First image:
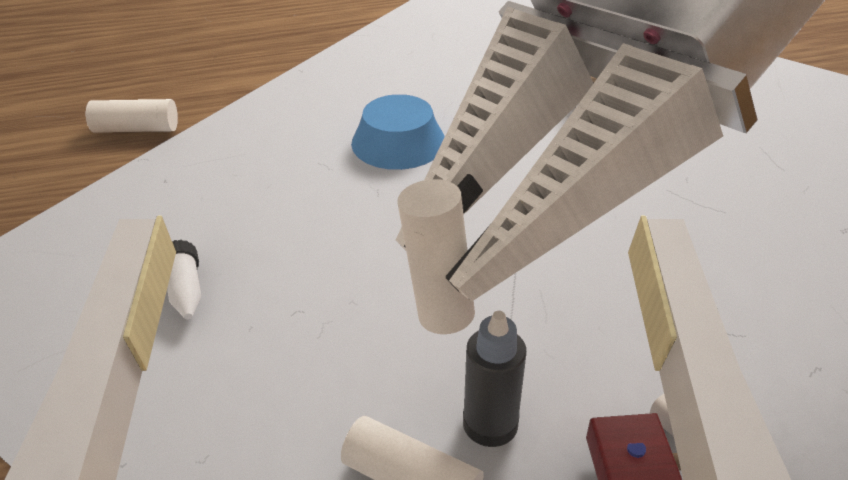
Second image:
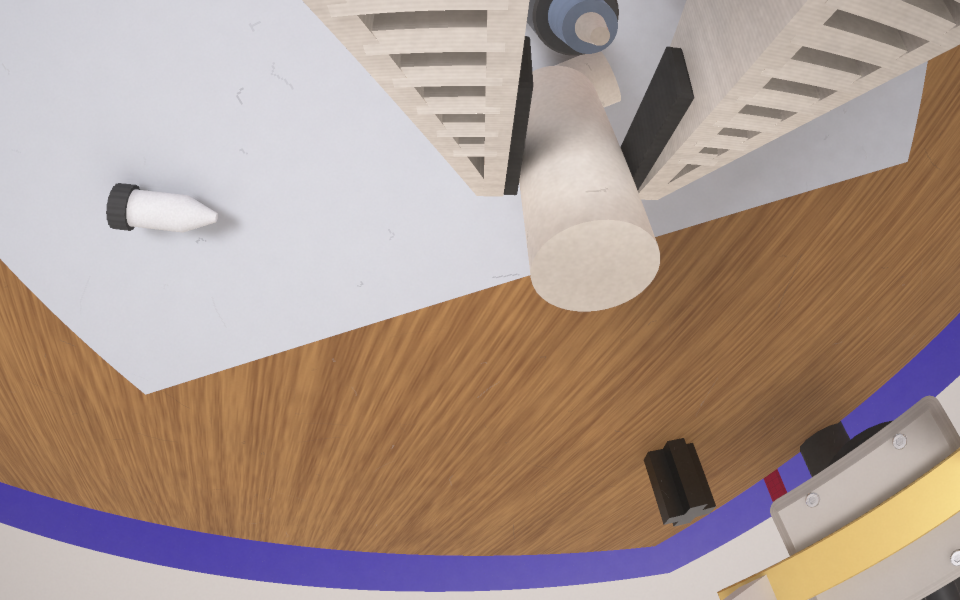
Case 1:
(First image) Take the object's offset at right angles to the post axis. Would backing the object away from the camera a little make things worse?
No

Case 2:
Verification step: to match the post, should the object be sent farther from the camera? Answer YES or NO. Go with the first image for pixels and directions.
YES

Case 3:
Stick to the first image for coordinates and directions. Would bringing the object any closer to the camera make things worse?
Yes

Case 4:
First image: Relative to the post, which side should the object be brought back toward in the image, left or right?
Right

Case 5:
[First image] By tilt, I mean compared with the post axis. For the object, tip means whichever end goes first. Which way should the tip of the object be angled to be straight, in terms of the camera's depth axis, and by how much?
Away from the camera, 2°

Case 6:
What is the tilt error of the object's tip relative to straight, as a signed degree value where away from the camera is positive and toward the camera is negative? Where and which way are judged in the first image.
-2°

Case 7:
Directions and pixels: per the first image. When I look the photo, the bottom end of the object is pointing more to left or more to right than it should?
right
